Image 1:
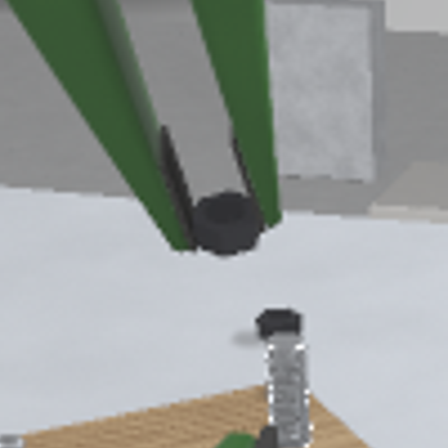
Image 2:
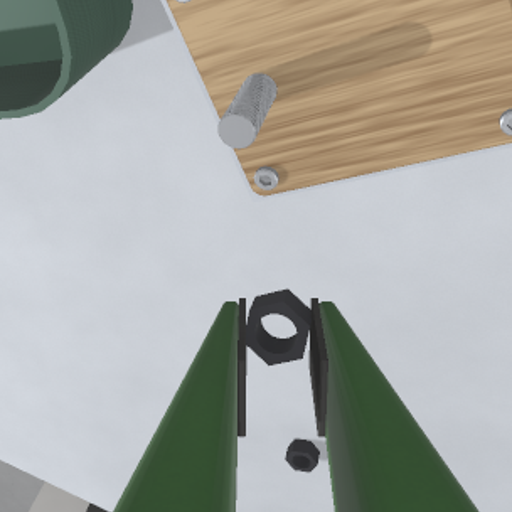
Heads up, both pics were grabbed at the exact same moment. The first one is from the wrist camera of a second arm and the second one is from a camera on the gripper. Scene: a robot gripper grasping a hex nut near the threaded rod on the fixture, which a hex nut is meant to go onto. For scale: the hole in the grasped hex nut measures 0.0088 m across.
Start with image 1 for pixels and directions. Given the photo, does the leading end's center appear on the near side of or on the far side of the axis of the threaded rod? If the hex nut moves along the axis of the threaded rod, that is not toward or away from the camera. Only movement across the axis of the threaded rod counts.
Far side
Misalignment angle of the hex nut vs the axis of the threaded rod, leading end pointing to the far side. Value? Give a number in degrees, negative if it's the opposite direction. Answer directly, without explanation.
18
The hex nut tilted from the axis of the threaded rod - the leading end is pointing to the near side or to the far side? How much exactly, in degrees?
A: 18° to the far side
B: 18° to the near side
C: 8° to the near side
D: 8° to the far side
A
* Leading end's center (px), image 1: (228, 237)
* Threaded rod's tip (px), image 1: (284, 341)
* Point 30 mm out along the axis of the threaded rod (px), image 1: (275, 185)
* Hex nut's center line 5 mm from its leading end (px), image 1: (226, 218)
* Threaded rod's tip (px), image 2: (236, 132)
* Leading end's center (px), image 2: (281, 319)
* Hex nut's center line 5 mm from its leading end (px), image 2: (277, 330)
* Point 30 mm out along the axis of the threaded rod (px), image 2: (187, 220)
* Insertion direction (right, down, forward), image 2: [0.24, -0.46, 0.85]
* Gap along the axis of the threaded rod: 5.8 mm
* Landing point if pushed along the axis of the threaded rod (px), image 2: (286, 300)
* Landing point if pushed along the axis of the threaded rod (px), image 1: (230, 264)
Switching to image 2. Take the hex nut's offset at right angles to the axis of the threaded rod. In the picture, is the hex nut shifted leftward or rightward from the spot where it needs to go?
It's shifted rightward.
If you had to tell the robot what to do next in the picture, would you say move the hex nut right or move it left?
I'd say move it left.
